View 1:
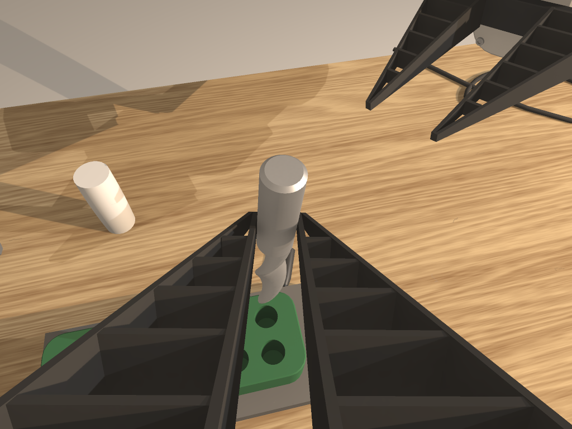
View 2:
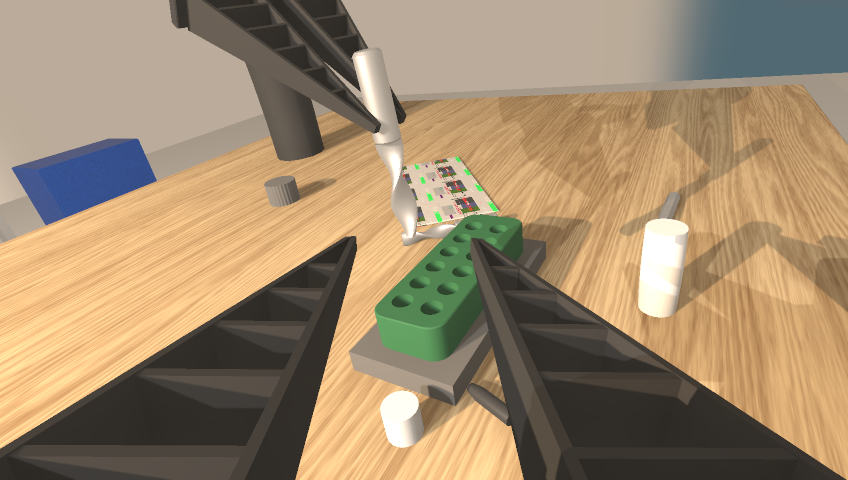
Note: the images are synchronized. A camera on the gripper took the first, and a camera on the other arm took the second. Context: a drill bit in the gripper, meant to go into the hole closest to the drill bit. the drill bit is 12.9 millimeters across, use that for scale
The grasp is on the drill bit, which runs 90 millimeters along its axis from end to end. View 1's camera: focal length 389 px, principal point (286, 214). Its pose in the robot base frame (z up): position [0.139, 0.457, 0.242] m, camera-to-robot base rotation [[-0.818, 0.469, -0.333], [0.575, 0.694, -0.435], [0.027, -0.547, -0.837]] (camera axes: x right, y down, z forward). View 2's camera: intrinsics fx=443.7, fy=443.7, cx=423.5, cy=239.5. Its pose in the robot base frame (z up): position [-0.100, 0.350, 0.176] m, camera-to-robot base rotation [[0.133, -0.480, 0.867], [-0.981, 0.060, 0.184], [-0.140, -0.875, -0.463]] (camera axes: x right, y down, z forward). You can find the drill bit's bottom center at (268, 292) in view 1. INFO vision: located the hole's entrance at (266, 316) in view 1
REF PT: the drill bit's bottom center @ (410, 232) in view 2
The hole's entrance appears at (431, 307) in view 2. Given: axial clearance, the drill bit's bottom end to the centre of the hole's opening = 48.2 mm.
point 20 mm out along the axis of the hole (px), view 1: (265, 304)
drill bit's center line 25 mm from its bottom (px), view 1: (271, 270)
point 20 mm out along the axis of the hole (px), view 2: (426, 278)
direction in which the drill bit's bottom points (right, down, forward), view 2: [0.20, 0.85, 0.48]
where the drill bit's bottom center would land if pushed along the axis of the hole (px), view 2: (423, 306)
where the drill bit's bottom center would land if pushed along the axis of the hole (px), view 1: (269, 325)
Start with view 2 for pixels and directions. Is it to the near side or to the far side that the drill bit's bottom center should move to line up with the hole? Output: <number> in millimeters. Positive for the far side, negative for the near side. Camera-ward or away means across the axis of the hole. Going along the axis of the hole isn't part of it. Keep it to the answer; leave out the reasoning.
-2.4
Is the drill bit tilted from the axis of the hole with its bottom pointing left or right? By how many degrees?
3° right
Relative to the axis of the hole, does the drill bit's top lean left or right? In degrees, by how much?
3° left
